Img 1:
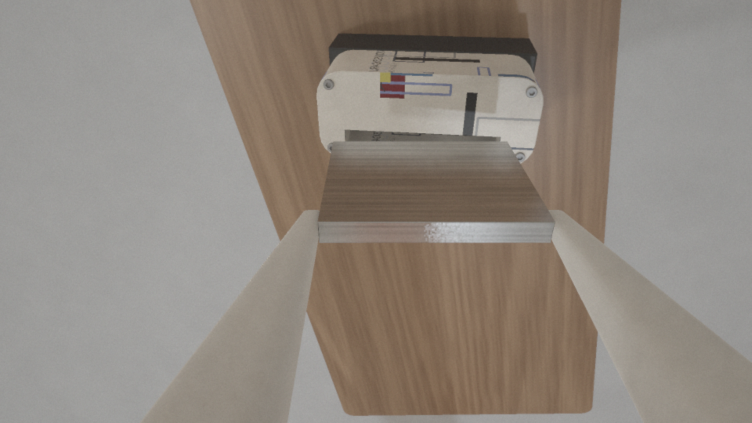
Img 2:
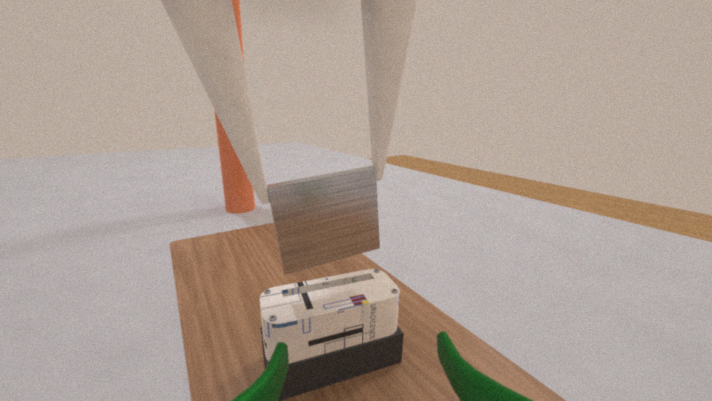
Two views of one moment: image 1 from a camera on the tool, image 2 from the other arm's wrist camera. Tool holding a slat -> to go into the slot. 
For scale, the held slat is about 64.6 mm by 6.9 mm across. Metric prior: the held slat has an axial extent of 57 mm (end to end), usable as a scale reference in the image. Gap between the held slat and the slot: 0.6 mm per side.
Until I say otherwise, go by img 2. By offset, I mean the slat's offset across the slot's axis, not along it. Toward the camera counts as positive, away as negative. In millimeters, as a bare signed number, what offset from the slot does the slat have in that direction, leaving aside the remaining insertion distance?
8.3

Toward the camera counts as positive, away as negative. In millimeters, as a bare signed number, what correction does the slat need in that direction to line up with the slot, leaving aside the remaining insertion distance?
-8.3

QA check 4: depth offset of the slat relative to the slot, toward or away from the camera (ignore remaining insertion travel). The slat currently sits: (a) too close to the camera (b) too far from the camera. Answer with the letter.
a

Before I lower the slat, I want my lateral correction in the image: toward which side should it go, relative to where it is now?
The left.

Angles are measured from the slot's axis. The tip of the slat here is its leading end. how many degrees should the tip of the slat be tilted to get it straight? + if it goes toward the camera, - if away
+5°

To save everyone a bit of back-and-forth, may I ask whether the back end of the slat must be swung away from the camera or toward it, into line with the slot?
Away

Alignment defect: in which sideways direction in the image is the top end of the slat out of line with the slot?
Left

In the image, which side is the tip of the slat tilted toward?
Right

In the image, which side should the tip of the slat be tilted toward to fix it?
Left
